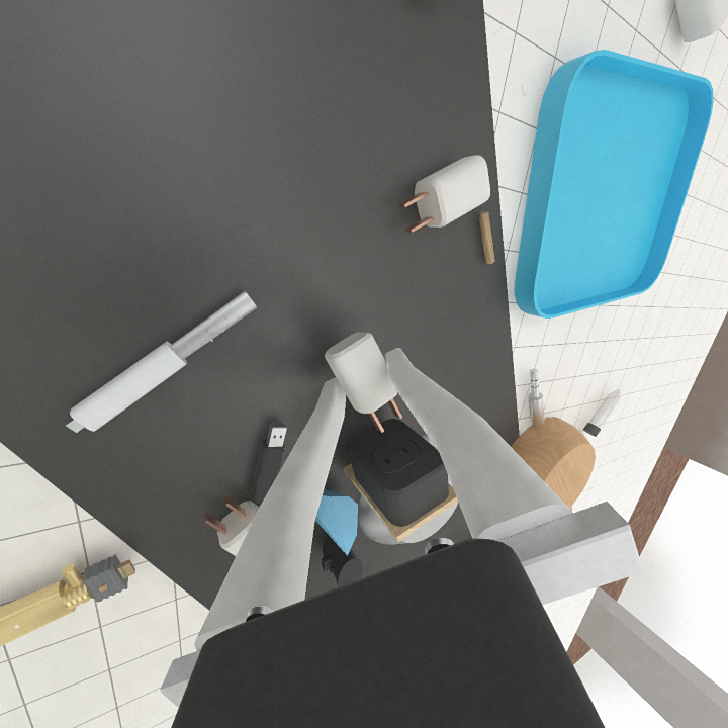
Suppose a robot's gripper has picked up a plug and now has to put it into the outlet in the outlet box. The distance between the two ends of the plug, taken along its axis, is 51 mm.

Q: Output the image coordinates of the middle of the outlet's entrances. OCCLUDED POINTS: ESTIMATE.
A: [395, 454]
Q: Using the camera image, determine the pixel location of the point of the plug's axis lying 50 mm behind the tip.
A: [347, 345]
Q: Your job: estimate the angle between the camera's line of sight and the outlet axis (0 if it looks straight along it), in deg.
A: 46 degrees
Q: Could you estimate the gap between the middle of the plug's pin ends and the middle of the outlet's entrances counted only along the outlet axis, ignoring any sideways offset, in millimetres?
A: 22 mm
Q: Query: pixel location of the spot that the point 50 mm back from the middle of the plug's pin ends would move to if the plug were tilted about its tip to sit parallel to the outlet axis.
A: [375, 341]
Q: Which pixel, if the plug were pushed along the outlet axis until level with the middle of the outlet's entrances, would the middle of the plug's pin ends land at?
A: [395, 454]
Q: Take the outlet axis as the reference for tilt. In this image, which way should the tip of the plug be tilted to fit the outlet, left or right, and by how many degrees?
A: Left, 16 degrees
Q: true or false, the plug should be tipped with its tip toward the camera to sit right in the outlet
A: false
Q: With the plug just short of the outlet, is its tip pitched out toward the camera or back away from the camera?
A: Out toward the camera
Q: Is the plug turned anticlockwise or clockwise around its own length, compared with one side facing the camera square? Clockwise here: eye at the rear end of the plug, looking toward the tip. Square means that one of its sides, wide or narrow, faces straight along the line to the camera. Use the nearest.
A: Anticlockwise
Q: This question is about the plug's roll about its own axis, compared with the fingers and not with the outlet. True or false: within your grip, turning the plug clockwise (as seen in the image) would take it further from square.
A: False
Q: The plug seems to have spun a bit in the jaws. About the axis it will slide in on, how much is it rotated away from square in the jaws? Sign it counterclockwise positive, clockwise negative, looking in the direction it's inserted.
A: 26°
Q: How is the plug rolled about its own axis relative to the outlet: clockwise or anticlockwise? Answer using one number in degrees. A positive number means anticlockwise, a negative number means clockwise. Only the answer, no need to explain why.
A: -1
